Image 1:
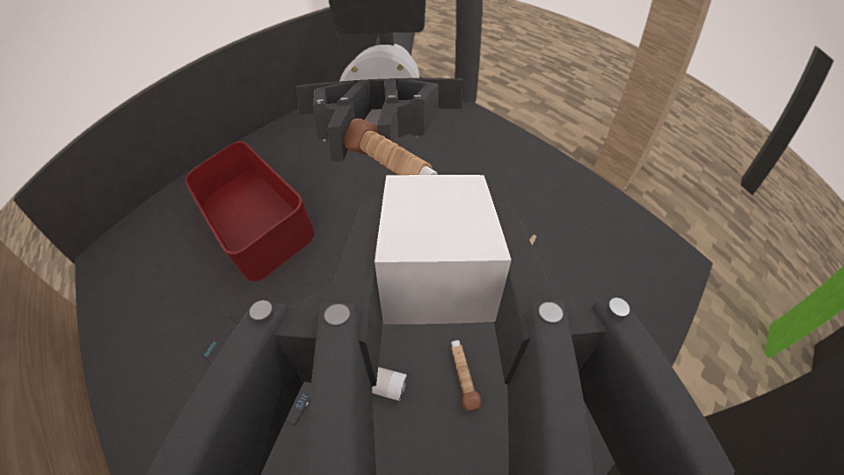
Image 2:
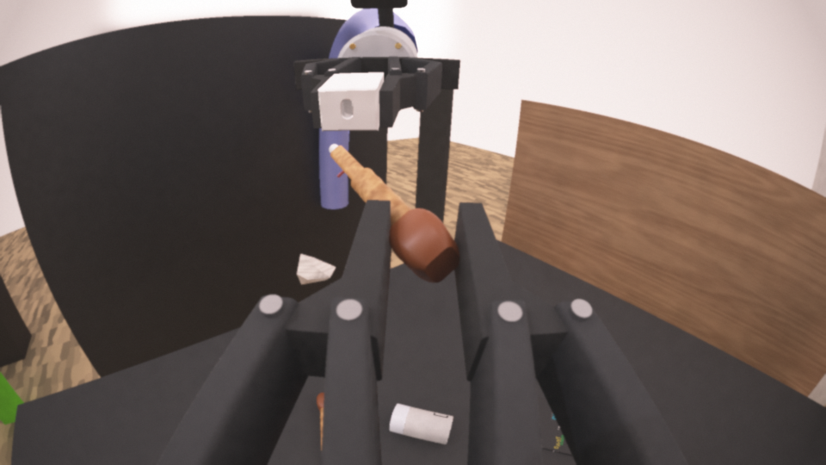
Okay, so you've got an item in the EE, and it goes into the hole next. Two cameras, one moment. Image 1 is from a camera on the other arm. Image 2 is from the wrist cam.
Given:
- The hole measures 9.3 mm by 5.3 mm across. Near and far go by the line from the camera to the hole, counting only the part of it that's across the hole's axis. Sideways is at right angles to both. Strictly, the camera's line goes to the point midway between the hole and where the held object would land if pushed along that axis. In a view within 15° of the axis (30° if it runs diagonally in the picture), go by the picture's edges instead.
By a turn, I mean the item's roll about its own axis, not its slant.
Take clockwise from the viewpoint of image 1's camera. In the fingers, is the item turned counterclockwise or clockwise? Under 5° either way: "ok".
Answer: clockwise
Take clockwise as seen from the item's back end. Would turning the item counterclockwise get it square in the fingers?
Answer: no
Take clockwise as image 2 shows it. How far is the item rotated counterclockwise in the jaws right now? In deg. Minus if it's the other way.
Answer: 30
